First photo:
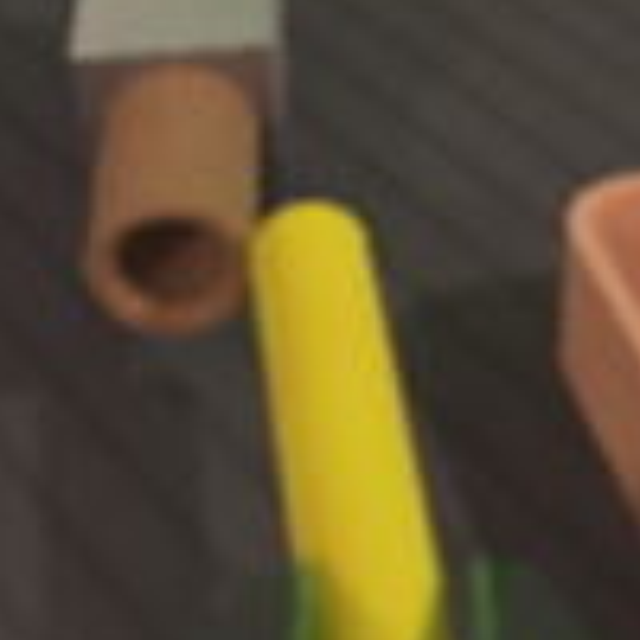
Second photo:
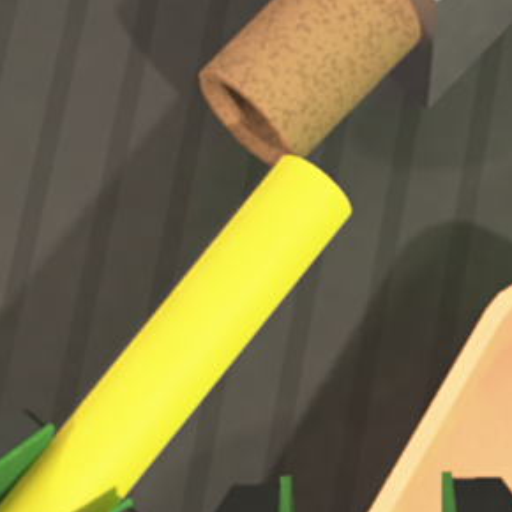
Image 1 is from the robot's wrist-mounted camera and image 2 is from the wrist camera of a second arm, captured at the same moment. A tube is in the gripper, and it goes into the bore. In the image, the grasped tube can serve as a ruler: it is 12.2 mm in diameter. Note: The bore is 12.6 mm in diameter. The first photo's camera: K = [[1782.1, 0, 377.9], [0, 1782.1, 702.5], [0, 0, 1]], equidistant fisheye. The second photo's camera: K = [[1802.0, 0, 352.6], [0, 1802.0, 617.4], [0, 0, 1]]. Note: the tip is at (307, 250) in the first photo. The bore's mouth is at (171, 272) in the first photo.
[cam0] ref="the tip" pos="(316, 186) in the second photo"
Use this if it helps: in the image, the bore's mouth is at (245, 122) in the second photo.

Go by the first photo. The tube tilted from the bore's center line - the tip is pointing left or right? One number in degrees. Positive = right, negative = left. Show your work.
Tip at (307, 250)
50 mm back along its center line: (372, 602)
If it were straight, that would be at (319, 605)
The difference has a component of 52.3 px right
At about 11.36 px/mm, that's 52.3 / 11.36 = 4.6 mm
Its tail end leans asin(4.6 / 50) = 5° that way, so its tip points left
=> -5
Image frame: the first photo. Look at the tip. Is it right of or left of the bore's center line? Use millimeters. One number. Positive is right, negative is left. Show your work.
Tip at (307, 250), bore at (171, 272)
Gap along the axis ≈ 1.6 mm
Pushed straight in, it lands at (307, 241)
Its miss has a component of 135.9 px right
Scale that way ≈ 9.23 px/mm
Offset = 135.9 / 9.23 = 14.7 mm
=> 14.7
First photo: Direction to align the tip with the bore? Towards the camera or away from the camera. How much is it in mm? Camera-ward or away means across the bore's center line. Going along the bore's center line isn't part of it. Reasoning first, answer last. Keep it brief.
The first photo: tip at (307, 250), bore at (171, 272)
The second photo: tip at (316, 186), bore at (245, 122)
Let g be the gap along the axis, d the offset away from the first photo's camera, and s the offset to the right in the first photo
s ≈ 14.7 mm
In the first photo it looks -3.1 mm out along the axis: 0.63 g + 0.78 d - 0.05 s = -3.1
In the second photo it looks -1.0 mm out along the axis: 0.95 g + 0.29 d - 0.08 s = -1.0
Solving: g = 1.5 mm, d = -4.2 mm
=> 4.2 mm away
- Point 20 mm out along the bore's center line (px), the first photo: (164, 395)
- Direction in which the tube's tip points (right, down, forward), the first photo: [-0.14, -0.79, 0.60]
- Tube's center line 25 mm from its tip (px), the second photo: (206, 322)
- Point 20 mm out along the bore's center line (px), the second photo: (149, 219)
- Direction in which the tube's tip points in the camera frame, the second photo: [0.60, -0.78, 0.16]
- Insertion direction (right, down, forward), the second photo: [0.67, -0.73, 0.15]
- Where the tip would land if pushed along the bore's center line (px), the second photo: (323, 178)
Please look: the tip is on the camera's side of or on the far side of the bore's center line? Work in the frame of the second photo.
Camera's side
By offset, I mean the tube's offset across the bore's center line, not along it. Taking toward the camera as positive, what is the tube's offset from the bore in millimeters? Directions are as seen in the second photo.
7.9 mm
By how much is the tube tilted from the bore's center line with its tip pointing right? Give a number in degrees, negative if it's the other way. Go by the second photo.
-5
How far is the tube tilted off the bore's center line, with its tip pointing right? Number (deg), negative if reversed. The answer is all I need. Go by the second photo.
-5
